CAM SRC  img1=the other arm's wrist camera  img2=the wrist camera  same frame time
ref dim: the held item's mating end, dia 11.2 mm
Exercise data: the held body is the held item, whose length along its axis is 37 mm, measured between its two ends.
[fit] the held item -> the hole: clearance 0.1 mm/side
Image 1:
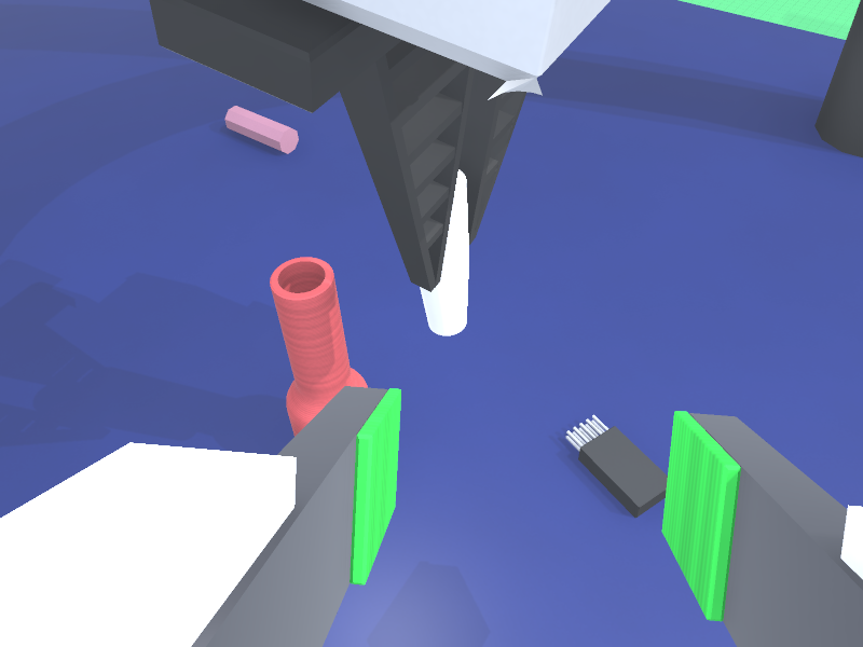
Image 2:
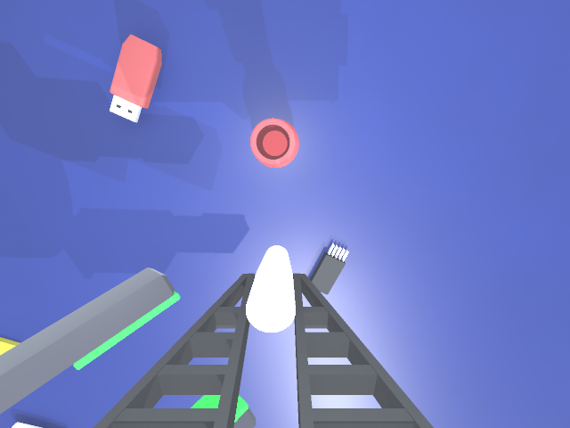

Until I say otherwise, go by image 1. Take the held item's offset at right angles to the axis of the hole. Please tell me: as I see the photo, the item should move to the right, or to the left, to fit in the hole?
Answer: To the left

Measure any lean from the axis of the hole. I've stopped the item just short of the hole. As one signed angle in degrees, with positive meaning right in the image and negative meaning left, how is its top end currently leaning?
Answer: -3°

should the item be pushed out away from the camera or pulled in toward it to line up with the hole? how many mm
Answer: pushed out away from the camera, 24 mm
